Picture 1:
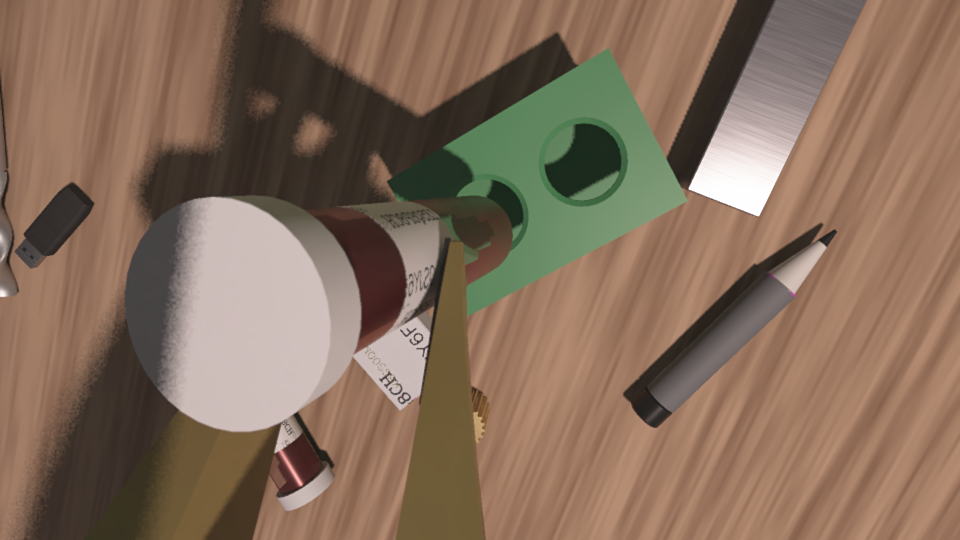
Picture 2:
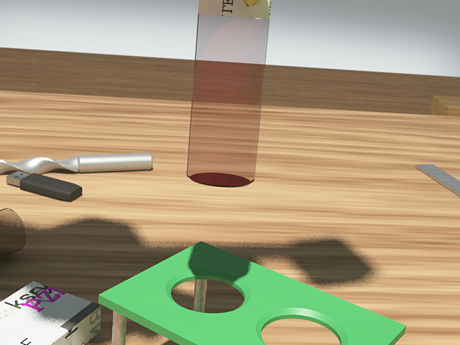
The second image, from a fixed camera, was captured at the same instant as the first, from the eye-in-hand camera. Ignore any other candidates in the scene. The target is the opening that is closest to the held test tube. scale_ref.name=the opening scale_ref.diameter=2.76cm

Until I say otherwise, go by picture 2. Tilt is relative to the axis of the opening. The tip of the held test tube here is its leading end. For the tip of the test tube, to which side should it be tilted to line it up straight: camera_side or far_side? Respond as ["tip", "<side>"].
["tip", "far_side"]
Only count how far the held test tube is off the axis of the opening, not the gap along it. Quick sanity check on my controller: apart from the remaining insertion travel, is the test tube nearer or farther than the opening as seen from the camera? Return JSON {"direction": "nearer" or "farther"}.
{"direction": "nearer"}
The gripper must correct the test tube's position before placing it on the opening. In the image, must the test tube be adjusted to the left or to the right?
To the left
